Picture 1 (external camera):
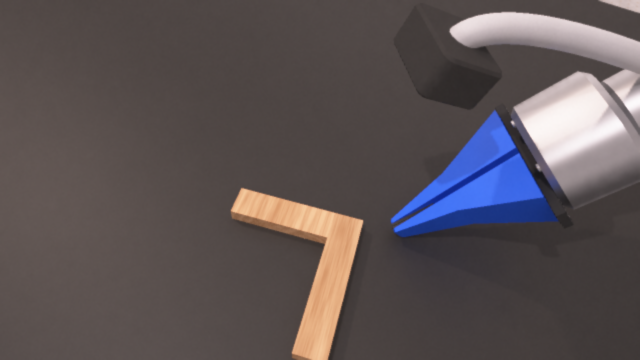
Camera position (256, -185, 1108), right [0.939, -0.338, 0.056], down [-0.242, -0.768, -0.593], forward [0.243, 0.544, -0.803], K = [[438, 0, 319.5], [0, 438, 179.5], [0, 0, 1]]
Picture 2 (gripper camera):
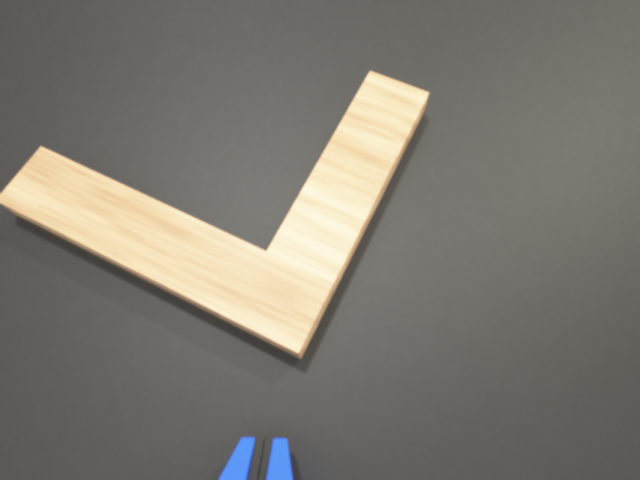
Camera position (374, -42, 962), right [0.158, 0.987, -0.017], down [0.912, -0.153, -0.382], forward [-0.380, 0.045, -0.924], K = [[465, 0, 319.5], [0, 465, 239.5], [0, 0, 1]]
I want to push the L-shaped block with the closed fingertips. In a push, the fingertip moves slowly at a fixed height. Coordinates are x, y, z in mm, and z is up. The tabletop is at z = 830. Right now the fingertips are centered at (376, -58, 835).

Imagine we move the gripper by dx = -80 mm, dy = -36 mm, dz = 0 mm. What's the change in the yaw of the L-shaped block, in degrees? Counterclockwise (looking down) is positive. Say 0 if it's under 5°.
-19

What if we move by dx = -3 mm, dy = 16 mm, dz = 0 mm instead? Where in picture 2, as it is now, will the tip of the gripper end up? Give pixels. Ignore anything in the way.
(327, 426)

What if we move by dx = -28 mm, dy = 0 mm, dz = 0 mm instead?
(254, 338)

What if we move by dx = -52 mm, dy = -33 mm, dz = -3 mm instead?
(135, 279)

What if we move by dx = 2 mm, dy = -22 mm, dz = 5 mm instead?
(172, 477)
